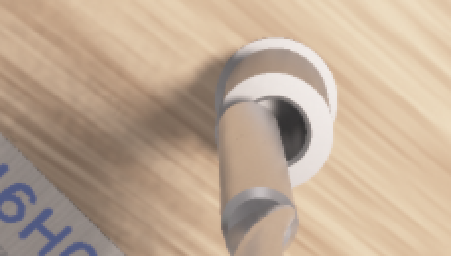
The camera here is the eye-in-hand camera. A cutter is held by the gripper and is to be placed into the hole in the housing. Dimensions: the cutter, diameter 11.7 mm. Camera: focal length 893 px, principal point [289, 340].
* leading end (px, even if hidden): [247, 130]
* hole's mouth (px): [274, 133]
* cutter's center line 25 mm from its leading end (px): [253, 177]
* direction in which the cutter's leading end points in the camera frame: [-0.08, -0.51, 0.85]
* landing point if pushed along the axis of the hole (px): [248, 126]
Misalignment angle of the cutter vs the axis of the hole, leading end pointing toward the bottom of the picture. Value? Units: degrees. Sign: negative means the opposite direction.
-3
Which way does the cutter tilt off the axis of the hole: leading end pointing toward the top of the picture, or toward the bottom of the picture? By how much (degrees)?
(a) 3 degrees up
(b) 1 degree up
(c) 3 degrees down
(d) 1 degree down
a
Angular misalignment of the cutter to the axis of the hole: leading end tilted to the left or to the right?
left
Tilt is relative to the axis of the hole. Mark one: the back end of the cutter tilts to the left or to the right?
right
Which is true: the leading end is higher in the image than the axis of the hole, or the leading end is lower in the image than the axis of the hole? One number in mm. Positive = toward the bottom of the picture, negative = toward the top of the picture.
-1
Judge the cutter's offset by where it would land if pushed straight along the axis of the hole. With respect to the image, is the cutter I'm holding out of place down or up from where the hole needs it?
up
